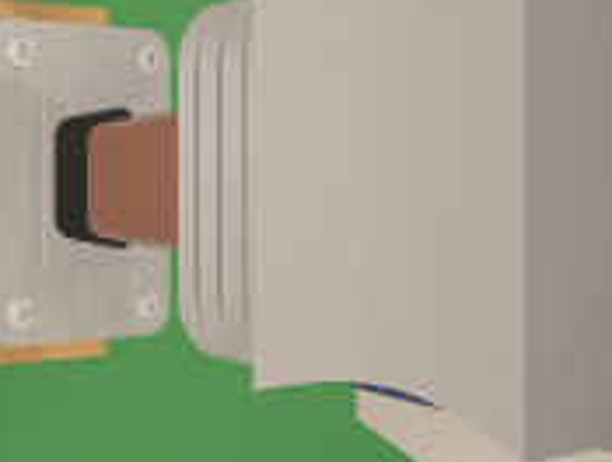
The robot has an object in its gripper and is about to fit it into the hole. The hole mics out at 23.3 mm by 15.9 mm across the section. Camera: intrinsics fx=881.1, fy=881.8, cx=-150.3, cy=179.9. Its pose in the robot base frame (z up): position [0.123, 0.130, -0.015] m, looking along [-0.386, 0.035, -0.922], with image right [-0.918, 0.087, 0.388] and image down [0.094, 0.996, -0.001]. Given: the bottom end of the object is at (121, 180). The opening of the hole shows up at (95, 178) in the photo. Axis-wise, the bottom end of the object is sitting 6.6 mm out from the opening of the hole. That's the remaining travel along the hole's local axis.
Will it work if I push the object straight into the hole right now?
Yes. It's lined up and straight, so push it straight in.
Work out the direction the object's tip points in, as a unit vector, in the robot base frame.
[0.00, 0.00, -1.00]
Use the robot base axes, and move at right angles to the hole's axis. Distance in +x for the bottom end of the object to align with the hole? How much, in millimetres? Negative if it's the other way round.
0
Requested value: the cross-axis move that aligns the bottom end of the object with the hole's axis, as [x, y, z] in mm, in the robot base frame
[-0.2, -0.4, 0.0]
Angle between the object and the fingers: 0°
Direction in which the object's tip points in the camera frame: [-0.39, 0.00, 0.92]
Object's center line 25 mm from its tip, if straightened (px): (245, 180)
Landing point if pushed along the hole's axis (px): (94, 180)
